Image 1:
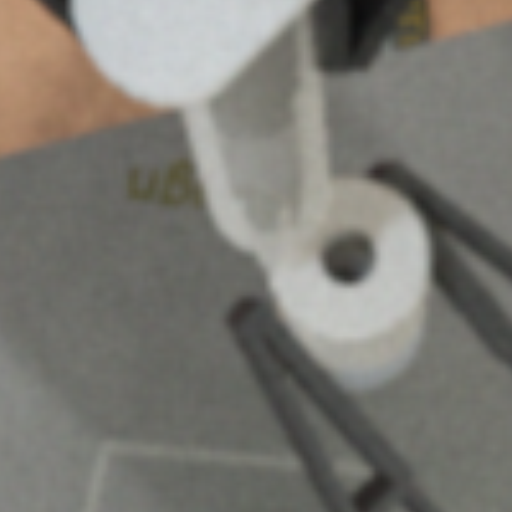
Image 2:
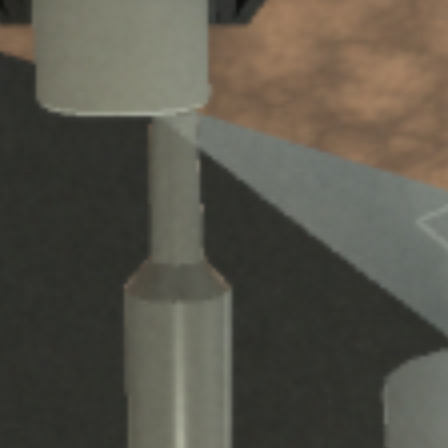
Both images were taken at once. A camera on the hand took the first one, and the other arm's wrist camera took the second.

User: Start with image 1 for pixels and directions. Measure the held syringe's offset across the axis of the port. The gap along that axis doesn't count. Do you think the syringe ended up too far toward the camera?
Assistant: No
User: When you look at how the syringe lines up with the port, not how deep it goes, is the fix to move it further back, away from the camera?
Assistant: No
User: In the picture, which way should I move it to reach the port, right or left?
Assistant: right
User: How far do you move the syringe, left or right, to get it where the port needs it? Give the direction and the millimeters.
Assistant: 6.5 mm right
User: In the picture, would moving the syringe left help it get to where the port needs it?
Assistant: No
